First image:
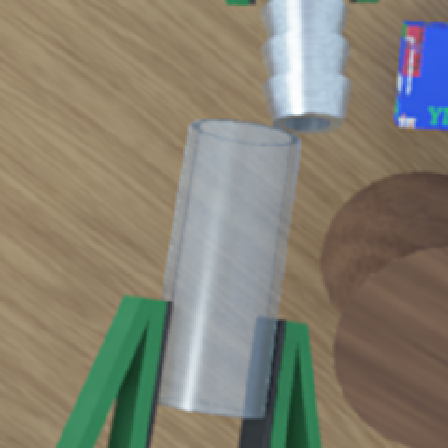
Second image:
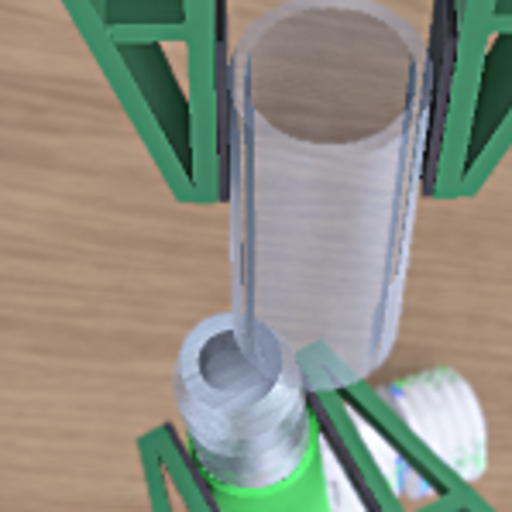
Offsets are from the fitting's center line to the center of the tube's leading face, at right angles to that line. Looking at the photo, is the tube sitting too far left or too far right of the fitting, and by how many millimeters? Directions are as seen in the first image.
Too far left, 9.1 mm

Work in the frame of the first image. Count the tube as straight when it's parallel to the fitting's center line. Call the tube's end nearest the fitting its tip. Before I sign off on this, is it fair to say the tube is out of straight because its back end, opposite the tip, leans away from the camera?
Yes

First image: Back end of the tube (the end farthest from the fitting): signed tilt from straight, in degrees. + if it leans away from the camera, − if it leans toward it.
6°

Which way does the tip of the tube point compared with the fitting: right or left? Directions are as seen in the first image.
Right

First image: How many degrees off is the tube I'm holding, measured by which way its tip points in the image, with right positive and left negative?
9°

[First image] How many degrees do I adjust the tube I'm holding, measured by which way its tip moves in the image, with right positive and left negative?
-9°

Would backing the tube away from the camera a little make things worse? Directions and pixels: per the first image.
No

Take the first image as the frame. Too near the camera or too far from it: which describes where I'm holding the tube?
Too near the camera.

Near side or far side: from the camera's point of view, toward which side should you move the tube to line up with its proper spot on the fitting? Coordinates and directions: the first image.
Far side
